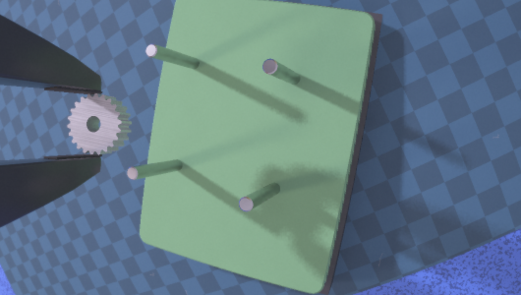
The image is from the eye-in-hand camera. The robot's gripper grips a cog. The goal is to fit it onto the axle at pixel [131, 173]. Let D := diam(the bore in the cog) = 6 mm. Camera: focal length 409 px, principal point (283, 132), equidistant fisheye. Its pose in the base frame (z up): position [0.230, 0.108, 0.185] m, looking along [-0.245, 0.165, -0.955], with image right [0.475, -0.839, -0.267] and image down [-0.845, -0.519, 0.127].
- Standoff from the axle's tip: 0.43 cm
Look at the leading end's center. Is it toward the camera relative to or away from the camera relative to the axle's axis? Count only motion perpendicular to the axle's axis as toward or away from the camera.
Away
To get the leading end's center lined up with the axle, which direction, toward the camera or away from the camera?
Toward
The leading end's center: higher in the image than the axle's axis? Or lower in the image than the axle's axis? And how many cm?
Higher, 2.00 cm
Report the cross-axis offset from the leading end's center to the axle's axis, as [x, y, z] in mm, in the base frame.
[-11.3, -18.2, 2.0]
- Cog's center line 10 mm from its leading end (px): (95, 124)
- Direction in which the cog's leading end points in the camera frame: [-0.02, 0.01, 1.00]
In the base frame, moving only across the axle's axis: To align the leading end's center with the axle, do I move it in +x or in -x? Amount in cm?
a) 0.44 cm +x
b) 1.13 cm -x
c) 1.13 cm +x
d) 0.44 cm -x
b
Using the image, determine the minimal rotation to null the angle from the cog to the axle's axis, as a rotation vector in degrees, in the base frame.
[-12, -9, 2]
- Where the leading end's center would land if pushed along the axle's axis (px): (112, 124)
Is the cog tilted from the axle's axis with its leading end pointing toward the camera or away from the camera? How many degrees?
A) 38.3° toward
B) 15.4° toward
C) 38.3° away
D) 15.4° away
D
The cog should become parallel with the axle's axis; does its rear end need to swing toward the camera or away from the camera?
Away
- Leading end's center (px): (105, 124)
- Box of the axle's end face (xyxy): [127, 167, 136, 179]
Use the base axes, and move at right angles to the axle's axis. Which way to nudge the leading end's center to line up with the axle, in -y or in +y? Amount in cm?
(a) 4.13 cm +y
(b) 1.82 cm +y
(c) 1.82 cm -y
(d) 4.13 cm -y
c
